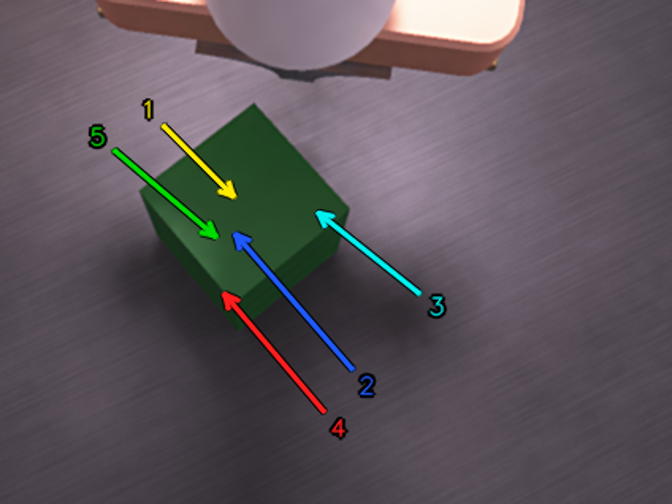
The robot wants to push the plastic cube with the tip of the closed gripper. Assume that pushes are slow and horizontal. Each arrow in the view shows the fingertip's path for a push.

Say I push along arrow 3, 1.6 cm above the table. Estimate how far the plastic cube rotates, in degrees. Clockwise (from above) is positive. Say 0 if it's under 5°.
-25
